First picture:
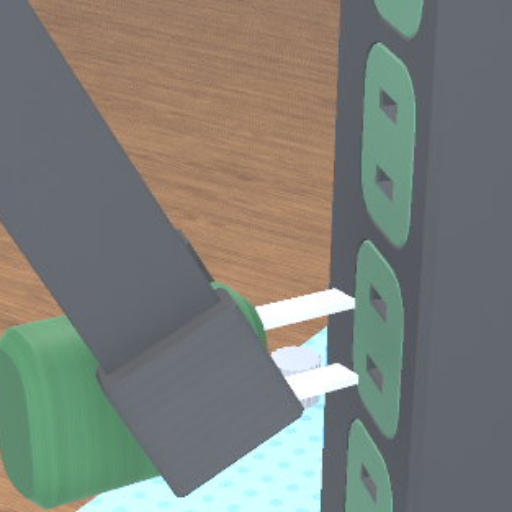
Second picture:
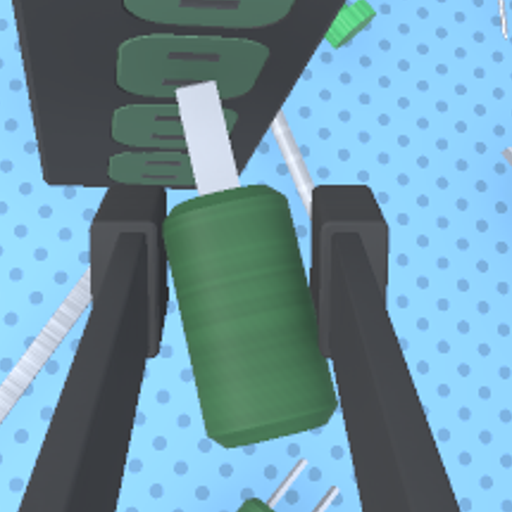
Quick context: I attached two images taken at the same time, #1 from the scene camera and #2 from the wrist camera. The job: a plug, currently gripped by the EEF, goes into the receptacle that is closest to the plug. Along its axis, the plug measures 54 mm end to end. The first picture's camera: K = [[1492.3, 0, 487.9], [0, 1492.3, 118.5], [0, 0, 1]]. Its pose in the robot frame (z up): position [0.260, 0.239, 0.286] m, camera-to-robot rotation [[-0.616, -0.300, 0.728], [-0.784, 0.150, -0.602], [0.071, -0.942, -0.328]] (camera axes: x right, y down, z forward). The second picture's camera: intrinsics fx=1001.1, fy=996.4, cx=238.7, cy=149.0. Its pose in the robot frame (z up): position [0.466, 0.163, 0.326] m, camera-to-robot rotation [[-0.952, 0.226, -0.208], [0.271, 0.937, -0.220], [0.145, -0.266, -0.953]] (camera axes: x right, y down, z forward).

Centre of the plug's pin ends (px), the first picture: (348,335)
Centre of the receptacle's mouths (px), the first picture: (376,338)
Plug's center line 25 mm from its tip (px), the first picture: (204,372)
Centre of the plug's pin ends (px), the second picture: (196,96)
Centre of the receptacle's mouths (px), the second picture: (190,70)
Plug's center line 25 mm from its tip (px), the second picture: (231,245)
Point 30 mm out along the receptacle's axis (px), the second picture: (188,250)
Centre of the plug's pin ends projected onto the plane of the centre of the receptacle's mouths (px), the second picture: (196,67)
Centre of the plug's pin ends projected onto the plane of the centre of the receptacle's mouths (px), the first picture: (378,331)
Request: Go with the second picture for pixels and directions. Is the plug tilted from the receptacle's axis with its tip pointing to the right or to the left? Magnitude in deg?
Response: 13° left
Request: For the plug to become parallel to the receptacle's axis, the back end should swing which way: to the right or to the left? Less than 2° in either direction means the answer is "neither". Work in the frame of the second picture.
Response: Left
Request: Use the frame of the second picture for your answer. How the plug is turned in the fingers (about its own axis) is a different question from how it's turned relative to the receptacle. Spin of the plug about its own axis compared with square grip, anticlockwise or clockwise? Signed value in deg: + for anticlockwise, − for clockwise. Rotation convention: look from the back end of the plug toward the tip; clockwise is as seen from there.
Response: 0
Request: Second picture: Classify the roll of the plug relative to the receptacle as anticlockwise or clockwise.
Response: Anticlockwise
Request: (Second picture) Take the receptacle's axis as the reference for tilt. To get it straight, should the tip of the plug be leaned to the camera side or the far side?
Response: Lean it 2° to the far side.
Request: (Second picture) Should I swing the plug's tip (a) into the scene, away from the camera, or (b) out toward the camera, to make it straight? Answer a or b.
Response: a
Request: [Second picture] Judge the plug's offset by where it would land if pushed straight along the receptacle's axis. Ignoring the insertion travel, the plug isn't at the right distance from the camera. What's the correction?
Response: Move it farther from the camera.
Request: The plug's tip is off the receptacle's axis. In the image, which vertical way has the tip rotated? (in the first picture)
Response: Up
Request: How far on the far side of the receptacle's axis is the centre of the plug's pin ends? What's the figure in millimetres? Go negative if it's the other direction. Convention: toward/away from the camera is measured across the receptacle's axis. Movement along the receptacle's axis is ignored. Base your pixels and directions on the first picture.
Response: -1.6
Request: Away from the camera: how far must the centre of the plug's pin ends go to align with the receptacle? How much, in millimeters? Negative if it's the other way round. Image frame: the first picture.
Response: 1.6
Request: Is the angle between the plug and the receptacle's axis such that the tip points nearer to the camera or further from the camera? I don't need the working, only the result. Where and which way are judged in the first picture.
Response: Further
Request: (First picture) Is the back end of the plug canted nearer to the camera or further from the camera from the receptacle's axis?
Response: Nearer
